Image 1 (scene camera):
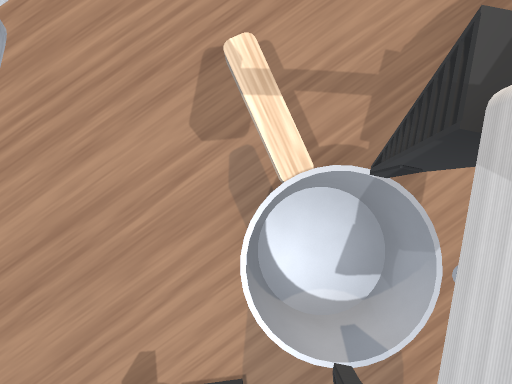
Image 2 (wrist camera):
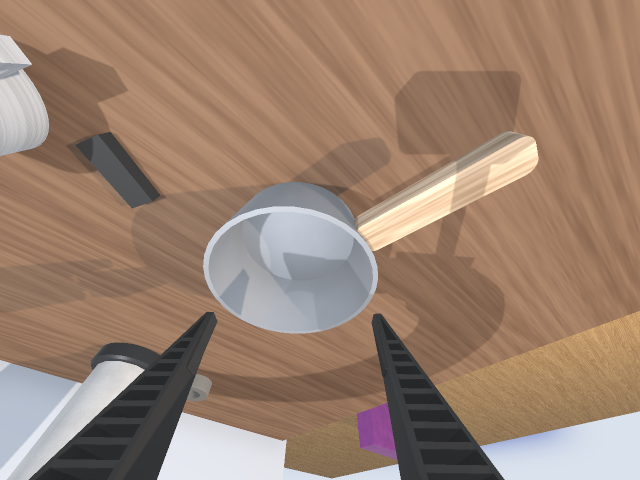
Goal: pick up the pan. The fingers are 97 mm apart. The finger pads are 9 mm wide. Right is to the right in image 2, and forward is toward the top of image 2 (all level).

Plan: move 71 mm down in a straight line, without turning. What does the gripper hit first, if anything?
The pan
